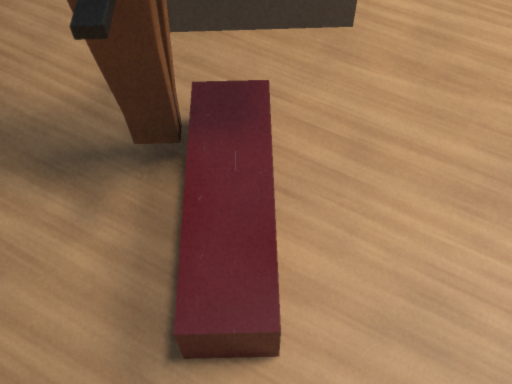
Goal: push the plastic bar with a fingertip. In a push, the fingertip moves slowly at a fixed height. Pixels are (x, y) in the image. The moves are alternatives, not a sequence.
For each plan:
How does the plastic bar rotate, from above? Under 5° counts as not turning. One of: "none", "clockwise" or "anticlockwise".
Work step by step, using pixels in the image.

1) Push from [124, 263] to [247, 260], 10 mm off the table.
Center of mass: [230, 204]
Looking along the push, its line passes 27 mm right of the center of mass.
Pushing on the right turns it counterclockwise.
Answer: anticlockwise

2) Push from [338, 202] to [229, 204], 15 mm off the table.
Center of mass: [230, 204]
The line of the push goes through the center of mass.
That leaves almost no lever to turn it.
Answer: none
